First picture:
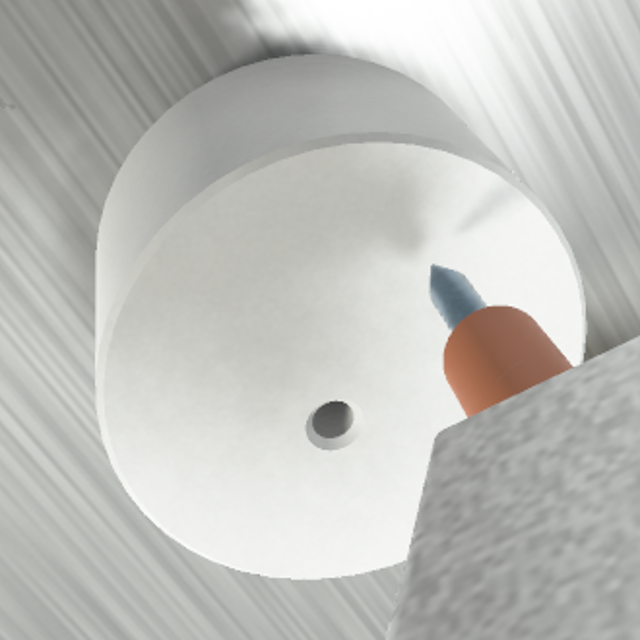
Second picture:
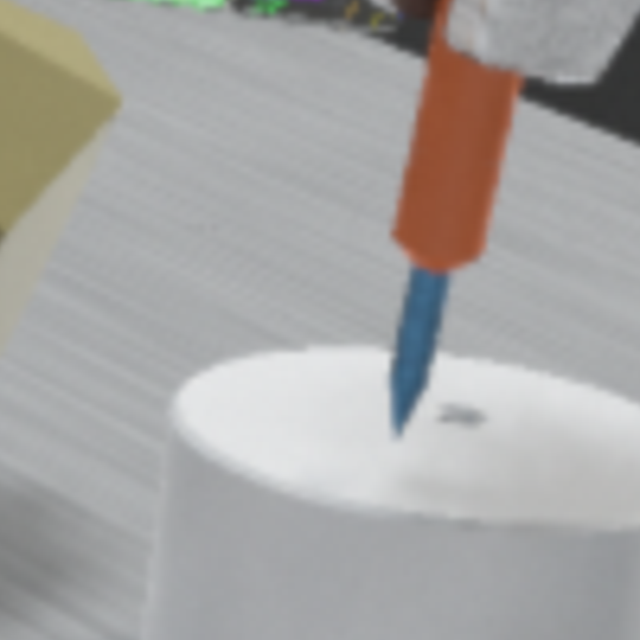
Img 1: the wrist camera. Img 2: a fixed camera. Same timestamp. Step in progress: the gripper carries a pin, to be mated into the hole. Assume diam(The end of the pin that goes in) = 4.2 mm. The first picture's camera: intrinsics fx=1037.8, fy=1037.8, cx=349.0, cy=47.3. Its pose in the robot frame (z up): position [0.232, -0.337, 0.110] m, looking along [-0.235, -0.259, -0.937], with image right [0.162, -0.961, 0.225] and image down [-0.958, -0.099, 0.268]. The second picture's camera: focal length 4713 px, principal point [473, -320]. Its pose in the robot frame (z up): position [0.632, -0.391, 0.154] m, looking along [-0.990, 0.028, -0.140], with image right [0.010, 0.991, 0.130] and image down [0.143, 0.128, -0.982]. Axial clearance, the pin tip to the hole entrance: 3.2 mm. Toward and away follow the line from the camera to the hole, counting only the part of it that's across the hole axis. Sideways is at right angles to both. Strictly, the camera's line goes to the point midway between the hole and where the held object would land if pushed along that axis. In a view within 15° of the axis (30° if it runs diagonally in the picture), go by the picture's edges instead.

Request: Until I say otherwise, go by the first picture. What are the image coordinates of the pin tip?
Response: [433, 266]

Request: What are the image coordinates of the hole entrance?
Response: [334, 424]

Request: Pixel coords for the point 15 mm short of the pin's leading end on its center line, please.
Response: [475, 327]

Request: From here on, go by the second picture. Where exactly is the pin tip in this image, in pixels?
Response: [396, 439]

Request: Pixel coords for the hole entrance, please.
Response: [456, 414]

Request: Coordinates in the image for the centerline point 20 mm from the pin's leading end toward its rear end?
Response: [436, 250]

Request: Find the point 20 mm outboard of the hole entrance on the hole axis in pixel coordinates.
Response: [482, 225]

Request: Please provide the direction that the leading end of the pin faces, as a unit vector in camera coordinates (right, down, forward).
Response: [-0.20, 0.95, 0.24]

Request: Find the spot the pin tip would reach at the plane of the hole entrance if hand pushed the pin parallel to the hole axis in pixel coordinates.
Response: [391, 470]

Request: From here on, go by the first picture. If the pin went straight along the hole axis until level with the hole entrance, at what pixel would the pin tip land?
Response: [424, 253]

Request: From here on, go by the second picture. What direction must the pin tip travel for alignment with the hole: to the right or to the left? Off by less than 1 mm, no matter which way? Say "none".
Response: Right

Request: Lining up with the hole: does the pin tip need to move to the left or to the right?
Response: Right

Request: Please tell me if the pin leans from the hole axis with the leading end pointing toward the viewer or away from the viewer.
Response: Away

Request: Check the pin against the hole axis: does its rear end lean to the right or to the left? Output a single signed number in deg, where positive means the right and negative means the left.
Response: 4

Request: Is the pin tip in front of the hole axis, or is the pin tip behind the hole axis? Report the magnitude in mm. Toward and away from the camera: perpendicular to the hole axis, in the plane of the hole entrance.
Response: 21 mm in front

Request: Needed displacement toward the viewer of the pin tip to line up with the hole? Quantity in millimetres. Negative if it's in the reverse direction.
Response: -21

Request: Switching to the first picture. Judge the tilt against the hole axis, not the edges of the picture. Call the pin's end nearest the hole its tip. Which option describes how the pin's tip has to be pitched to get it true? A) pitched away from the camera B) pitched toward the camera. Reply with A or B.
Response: B

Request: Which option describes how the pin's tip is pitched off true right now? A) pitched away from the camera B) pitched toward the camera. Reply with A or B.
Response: A
